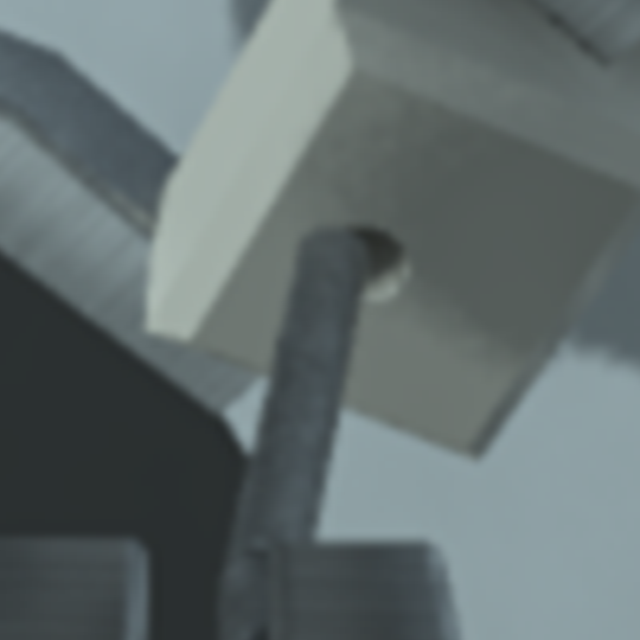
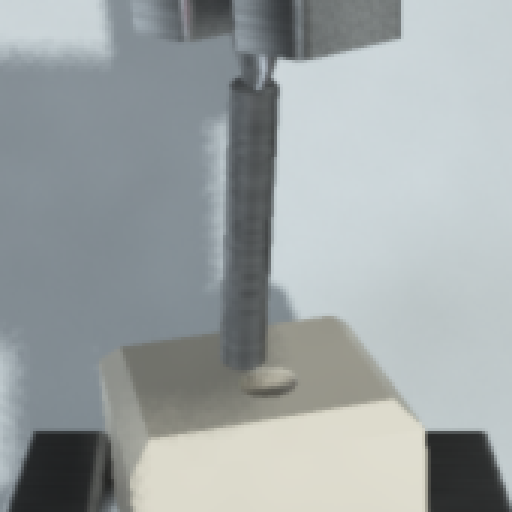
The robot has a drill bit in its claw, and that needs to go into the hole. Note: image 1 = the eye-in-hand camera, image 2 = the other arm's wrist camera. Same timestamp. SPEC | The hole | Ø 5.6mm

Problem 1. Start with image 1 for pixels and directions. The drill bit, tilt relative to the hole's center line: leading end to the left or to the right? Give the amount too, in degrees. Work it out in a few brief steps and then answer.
Leading end at (334, 250)
30 mm back along its center line: (260, 600)
If it were straight, that would be at (336, 598)
The difference has a component of 75.9 px to the left
At about 19.3 px/mm, that's 75.9 / 19.3 = 3.9 mm
Its rear end leans asin(3.9 / 30) = 7° that way, so its leading end points to the right
Answer: 7° right

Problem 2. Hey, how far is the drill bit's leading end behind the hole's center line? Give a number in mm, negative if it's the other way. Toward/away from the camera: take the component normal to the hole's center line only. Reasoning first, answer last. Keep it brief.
Image 1: leading end at (334, 250), hole at (362, 264)
Image 2: leading end at (242, 361), hole at (268, 382)
Let g be the gap along the axis, d the offset away from image 1's camera, and s the offset to the right in image 1
s ≈ -1.7 mm
In image 1 it looks -0.9 mm out along the axis: 0.6 g + 0.8 d + 0.01 s = -0.9
In image 2 it looks 2.1 mm out along the axis: 0.89 g + 0.29 d + 0.36 s = 2.1
Solving: g = 4.5 mm, d = -4.5 mm
Answer: -4.5
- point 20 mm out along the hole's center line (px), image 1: (367, 475)
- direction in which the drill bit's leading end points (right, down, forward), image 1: [0.18, -0.51, 0.84]
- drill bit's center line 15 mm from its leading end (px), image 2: (248, 219)
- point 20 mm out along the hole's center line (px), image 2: (257, 192)
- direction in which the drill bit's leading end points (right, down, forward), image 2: [-0.04, 0.93, 0.38]
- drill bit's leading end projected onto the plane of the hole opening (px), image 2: (245, 403)
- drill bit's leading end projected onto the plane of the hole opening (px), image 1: (334, 207)

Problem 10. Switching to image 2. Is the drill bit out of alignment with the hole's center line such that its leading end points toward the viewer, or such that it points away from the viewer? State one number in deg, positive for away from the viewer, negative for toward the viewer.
5

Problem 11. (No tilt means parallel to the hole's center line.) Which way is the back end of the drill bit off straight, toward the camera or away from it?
Toward the camera, by 5°.
